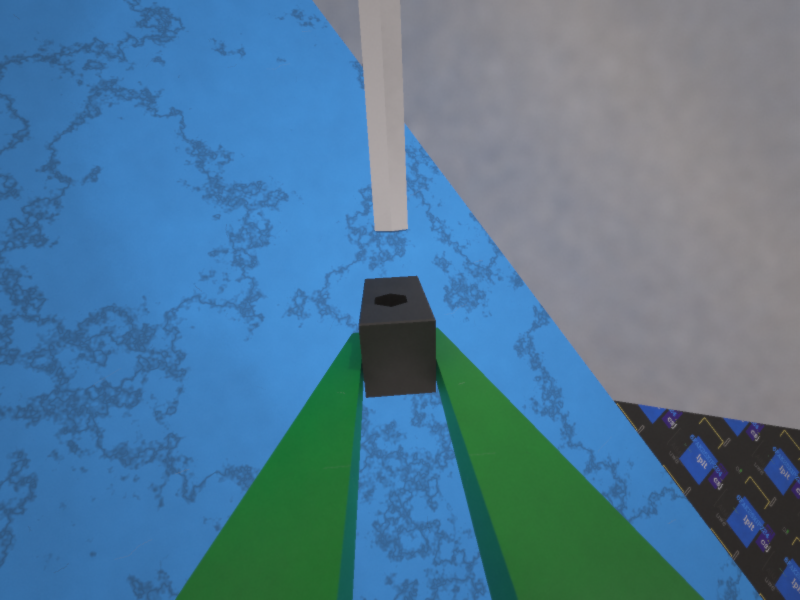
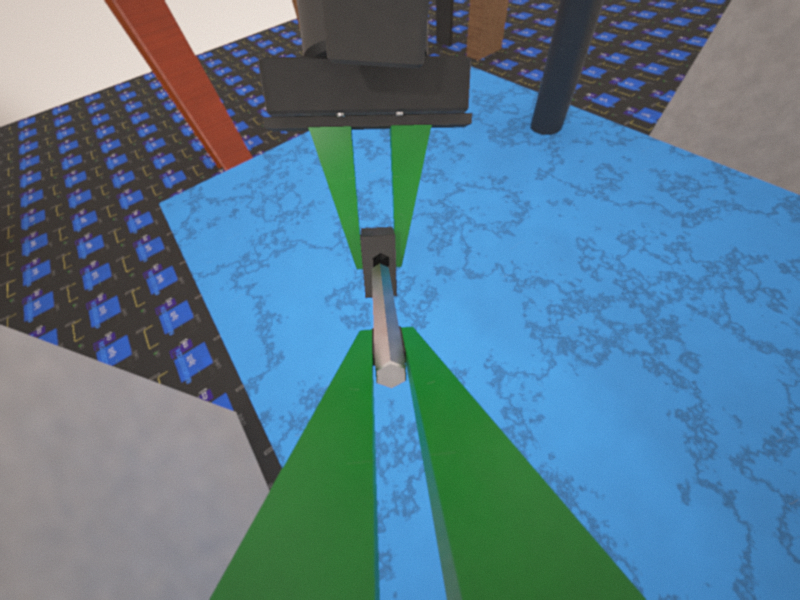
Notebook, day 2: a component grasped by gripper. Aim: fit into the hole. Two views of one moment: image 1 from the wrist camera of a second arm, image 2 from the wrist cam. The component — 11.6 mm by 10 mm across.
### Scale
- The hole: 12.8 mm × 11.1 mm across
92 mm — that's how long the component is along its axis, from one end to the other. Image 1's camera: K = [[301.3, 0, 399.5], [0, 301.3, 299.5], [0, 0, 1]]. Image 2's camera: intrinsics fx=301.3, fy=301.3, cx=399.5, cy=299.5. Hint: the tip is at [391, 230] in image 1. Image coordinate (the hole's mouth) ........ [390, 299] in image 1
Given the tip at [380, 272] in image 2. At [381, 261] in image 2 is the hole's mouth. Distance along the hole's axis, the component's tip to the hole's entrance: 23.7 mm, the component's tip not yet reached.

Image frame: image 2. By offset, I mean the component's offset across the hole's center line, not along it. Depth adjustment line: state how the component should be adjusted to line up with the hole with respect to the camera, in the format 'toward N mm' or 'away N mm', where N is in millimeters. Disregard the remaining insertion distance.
away 1 mm

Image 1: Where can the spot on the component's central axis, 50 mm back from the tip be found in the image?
[380, 30]

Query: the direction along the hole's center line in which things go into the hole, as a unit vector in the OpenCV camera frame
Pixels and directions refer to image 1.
[0.04, 0.93, 0.37]

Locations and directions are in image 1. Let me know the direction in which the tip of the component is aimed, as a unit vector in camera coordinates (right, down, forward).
[0.04, 0.94, 0.35]

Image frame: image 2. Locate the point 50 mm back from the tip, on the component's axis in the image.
[384, 313]

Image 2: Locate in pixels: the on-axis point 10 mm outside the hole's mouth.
[381, 266]

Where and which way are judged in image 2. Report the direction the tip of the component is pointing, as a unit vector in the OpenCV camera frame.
[-0.10, -0.45, 0.89]

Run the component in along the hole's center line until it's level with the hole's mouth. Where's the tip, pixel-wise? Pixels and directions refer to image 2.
[379, 260]

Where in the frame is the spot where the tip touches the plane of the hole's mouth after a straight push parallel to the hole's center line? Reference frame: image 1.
[394, 300]
